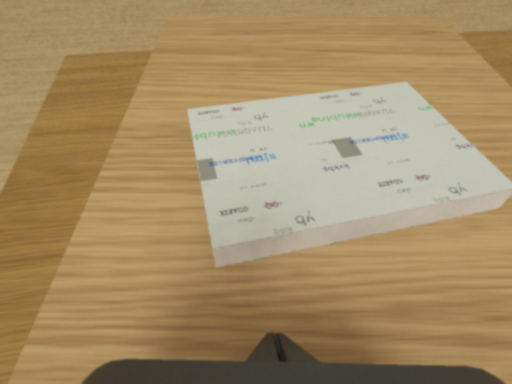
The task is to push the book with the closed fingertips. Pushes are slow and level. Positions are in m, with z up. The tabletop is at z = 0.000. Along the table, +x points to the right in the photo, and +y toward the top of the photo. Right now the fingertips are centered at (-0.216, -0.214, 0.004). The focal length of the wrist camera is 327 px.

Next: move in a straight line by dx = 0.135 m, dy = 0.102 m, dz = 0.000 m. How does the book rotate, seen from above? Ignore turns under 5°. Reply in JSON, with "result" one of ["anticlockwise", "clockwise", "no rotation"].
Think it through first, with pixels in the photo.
The push goes from (274, 340) to (469, 182).
In the photo, it goes mostly right.
The center of mass is at (331, 155). Projected to the push's height, it's at (329, 161).
The push's line passes below the center of mass.
Pushing right, below the center of mass, turns it counterclockwise.
Answer: {"result": "anticlockwise"}
